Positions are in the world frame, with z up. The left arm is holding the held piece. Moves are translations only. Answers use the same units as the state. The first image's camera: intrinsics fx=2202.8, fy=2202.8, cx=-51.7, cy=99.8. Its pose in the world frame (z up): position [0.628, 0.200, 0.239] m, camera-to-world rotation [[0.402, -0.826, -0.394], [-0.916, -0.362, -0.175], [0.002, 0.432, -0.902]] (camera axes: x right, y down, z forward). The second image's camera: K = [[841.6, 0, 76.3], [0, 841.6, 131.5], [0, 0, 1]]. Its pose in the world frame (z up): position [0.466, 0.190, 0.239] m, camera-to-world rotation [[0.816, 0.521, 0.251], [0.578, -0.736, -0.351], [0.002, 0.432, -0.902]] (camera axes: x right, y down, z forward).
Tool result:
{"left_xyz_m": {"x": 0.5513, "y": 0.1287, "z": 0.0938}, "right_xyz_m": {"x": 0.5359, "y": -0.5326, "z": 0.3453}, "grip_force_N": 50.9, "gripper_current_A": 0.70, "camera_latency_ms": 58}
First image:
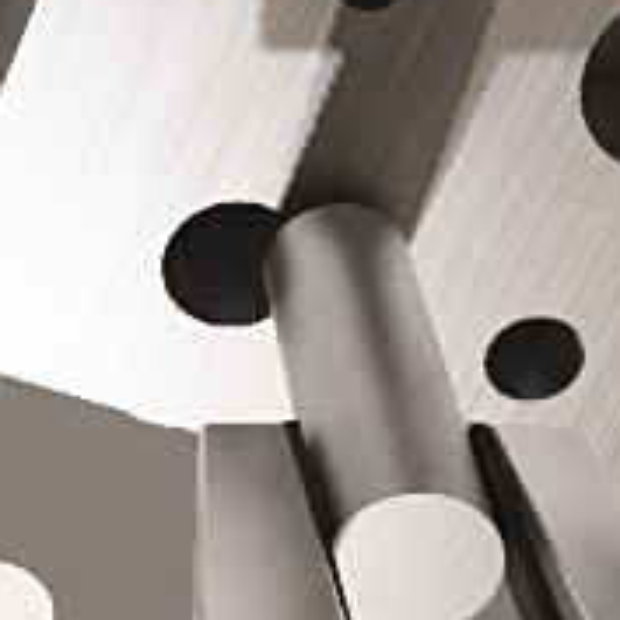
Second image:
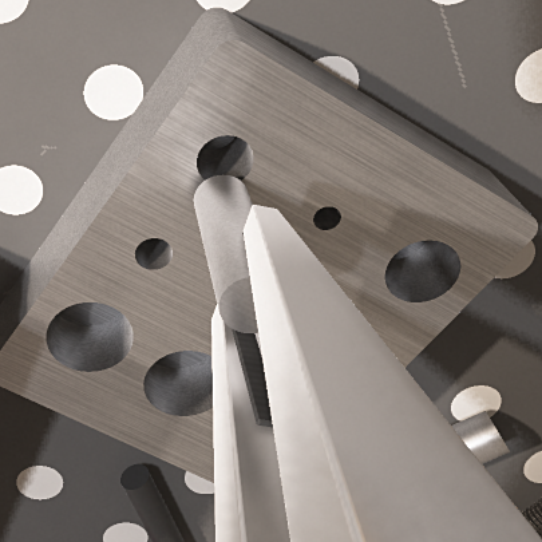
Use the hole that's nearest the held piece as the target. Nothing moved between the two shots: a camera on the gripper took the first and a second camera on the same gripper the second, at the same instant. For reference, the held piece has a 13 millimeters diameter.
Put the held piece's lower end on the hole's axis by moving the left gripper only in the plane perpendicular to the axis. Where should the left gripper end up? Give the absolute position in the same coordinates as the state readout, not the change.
{"x": 0.5466, "y": 0.1364, "z": 0.0938}
